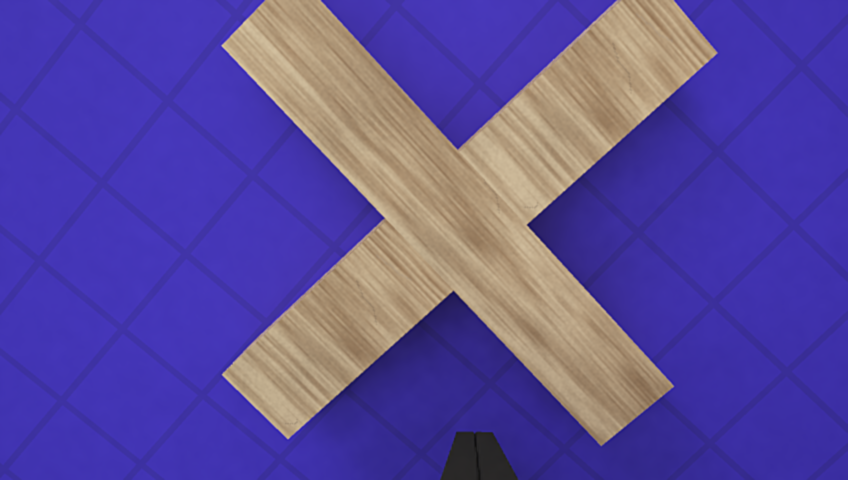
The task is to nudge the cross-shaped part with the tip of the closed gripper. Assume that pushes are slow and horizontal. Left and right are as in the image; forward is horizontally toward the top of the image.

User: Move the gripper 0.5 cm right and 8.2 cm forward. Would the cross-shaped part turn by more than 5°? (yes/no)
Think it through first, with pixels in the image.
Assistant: The push goes from (473, 442) to (501, 97).
In the image, it goes mostly up.
The center of mass is at (454, 216).
The push's line passes right of the center of mass.
Pushing up, right of the center of mass, turns it counterclockwise.
Answer: yes

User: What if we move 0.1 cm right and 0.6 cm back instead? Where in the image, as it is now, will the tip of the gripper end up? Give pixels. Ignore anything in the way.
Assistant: (478, 466)

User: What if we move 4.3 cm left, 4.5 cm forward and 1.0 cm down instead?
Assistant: (301, 254)

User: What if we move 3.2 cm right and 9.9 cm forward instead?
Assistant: (629, 13)

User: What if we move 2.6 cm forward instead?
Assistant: (475, 340)
